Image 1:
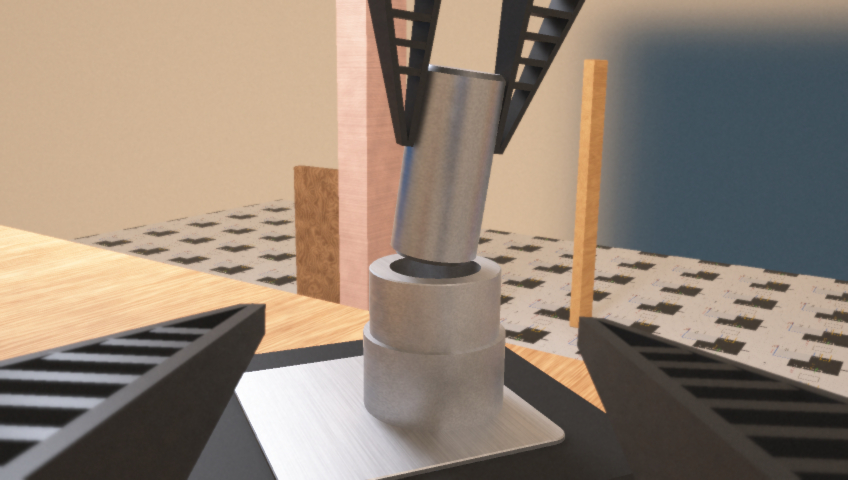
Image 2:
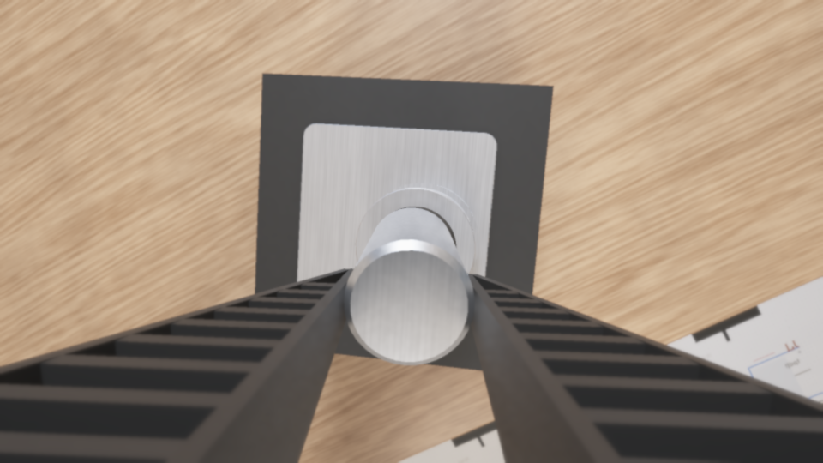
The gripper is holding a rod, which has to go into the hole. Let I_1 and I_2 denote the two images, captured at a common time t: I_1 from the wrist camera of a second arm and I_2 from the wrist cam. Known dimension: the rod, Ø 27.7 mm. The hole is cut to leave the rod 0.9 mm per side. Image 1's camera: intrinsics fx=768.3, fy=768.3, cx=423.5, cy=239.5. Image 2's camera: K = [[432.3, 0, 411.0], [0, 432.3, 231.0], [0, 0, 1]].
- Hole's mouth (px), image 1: [435, 266]
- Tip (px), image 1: [432, 254]
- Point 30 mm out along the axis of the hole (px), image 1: [436, 173]
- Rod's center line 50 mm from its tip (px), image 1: [456, 98]
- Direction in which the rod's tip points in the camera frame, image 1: [-0.15, 0.96, 0.24]
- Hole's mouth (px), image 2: [414, 248]
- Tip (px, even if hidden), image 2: [411, 247]
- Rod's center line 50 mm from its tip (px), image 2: [409, 293]
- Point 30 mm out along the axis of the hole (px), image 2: [402, 262]
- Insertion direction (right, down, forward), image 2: [0.12, -0.09, 0.99]
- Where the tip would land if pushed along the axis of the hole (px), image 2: [412, 246]
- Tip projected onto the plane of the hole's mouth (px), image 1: [432, 265]
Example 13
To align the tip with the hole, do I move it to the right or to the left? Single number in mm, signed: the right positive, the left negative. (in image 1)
0.9
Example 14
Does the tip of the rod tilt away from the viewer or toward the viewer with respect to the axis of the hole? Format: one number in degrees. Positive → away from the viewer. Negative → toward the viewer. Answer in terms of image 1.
1
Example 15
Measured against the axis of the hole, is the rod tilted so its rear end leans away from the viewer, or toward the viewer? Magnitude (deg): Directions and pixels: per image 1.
Toward, 1 degree
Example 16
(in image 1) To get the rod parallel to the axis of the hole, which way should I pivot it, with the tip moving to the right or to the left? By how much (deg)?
Right, 8 degrees
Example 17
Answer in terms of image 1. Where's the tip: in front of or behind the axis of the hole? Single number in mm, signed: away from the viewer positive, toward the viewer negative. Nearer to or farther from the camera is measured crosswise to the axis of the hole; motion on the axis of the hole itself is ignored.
0.4
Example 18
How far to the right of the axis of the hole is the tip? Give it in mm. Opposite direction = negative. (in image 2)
-0.6
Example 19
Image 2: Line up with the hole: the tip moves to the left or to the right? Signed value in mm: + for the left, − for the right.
-0.6
